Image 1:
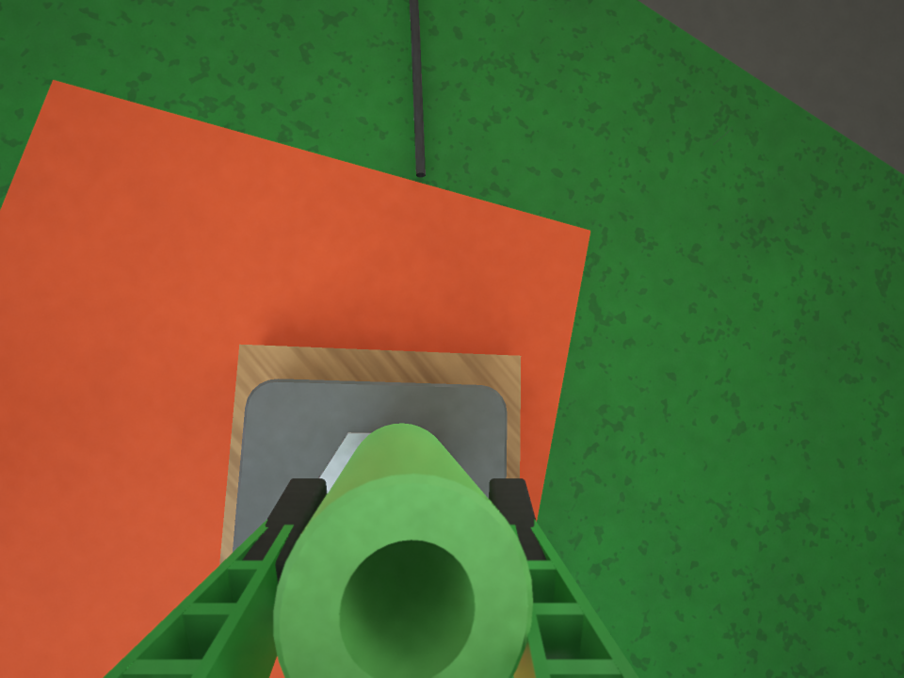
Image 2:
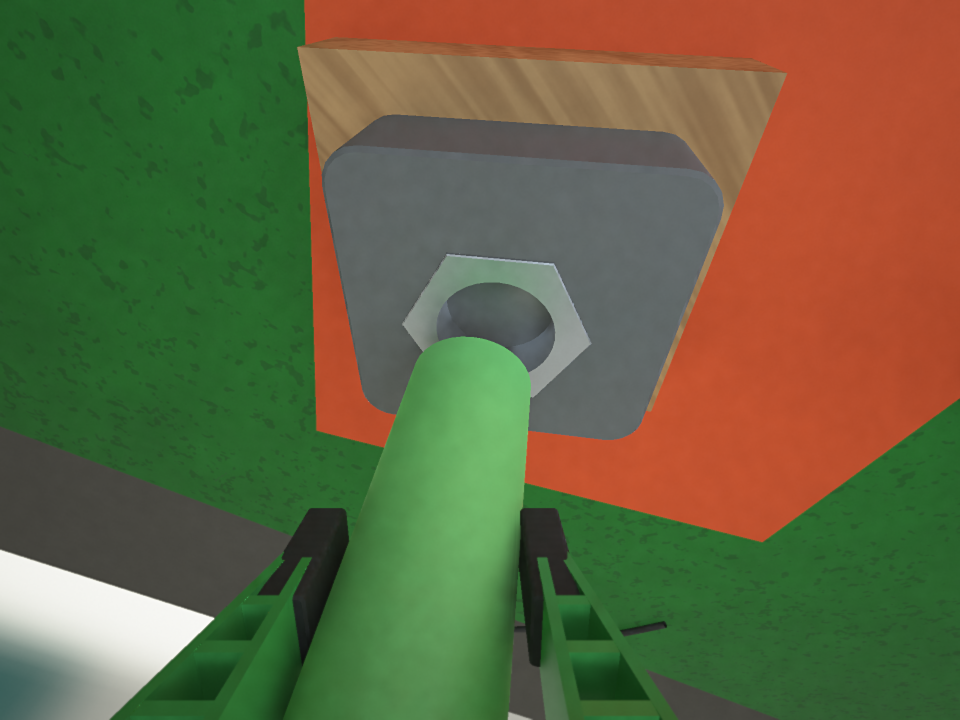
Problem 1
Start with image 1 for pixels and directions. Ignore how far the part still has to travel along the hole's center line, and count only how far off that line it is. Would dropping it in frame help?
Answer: Yes
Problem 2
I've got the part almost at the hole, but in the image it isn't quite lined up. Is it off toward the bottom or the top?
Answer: top
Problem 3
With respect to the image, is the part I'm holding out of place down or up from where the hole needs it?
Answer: up
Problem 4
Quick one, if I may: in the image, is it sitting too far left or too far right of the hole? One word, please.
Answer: right
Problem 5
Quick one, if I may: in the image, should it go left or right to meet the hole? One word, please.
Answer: left
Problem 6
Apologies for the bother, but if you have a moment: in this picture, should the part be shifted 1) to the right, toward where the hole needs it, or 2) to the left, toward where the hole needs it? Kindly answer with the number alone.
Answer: 2
